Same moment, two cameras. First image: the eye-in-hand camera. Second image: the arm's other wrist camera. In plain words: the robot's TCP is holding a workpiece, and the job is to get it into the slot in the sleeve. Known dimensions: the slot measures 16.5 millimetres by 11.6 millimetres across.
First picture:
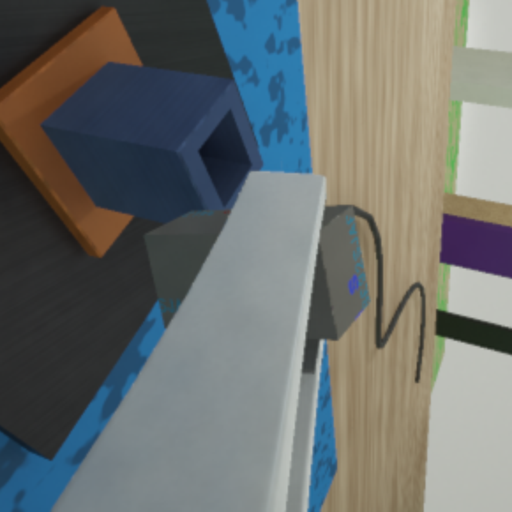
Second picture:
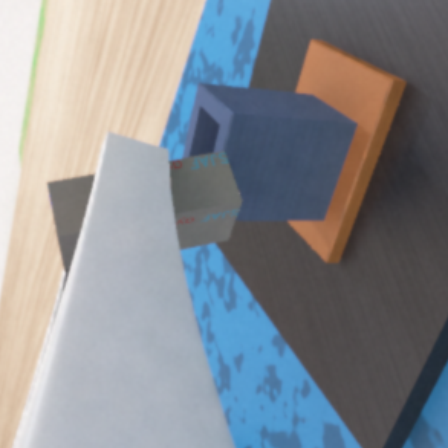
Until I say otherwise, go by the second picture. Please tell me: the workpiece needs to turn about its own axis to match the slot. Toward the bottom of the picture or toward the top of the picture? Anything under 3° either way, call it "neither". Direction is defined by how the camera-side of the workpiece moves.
Up
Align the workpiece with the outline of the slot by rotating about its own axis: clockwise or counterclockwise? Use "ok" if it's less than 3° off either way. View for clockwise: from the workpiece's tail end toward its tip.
Counterclockwise
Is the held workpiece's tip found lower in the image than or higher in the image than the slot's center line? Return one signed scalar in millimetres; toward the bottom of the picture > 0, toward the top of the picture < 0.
9.3
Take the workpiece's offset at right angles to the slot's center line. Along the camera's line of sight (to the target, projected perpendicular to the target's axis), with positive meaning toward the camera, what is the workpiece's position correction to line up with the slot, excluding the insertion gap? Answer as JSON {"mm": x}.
{"mm": -21.3}
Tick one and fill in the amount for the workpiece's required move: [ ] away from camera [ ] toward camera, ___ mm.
Away from camera, 21.3 mm
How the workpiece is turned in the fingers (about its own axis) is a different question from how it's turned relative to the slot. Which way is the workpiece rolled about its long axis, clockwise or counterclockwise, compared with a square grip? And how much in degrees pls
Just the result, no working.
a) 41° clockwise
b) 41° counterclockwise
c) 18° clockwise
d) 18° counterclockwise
c
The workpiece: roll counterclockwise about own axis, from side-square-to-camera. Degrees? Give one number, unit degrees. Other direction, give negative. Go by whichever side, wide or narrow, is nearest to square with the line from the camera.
27
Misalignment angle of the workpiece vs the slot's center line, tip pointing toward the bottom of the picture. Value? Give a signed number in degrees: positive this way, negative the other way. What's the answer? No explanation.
-12
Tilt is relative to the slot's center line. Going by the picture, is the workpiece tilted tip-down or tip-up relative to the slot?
tip-up
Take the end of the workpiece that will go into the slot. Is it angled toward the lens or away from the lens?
Toward the lens
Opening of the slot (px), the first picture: [227, 158]
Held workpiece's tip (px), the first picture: [177, 267]
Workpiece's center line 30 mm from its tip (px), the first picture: [336, 269]
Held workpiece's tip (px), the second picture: [226, 197]
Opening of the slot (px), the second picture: [201, 150]
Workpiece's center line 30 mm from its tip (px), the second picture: [65, 228]
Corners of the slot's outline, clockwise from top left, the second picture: [200, 105], [220, 124], [203, 195], [185, 172]
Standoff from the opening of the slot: 4.1 mm
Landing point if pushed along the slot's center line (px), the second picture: [246, 197]
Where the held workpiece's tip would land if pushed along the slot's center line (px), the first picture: [157, 261]
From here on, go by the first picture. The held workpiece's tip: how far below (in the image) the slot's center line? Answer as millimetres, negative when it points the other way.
20.1
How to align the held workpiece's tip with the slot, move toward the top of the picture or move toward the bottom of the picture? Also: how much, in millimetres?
Up, 20.1 mm
